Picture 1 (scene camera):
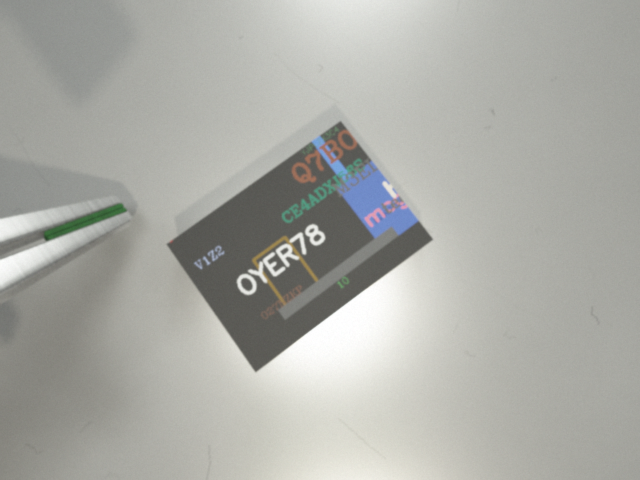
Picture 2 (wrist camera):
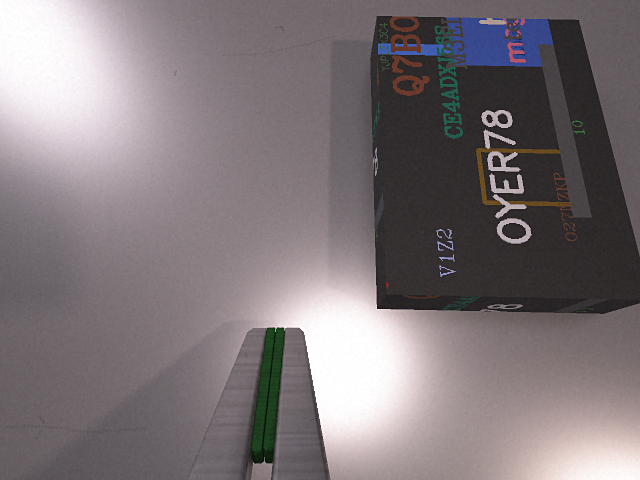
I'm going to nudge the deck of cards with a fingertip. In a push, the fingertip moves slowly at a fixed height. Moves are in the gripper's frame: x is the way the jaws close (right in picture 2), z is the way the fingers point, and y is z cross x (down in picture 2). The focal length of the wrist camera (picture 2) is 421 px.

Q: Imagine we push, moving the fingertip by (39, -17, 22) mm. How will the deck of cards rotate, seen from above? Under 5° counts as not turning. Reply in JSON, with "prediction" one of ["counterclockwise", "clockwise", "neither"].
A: {"prediction": "counterclockwise"}
